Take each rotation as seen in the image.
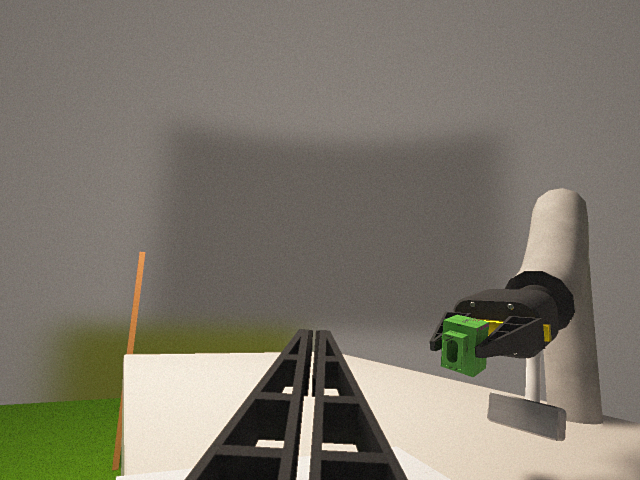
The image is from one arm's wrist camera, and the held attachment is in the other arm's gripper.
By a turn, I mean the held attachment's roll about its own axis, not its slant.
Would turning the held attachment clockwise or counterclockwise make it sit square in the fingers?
counterclockwise
